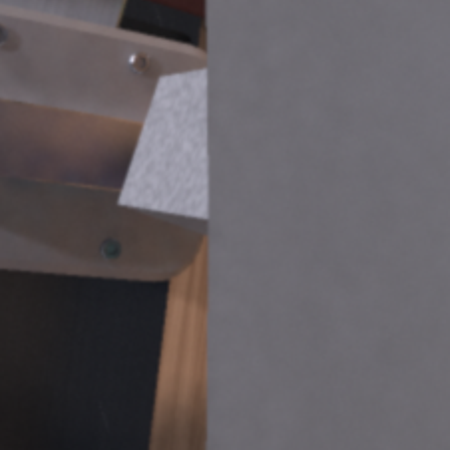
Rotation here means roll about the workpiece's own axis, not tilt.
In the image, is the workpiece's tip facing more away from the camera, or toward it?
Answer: away
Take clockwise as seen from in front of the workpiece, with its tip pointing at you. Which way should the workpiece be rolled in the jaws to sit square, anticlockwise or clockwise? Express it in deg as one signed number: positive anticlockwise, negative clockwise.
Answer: -19.6
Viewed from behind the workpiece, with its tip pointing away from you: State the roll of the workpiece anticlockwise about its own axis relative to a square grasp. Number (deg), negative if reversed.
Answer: -19.6
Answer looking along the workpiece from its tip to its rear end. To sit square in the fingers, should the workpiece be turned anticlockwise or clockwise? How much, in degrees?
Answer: 19.6° clockwise
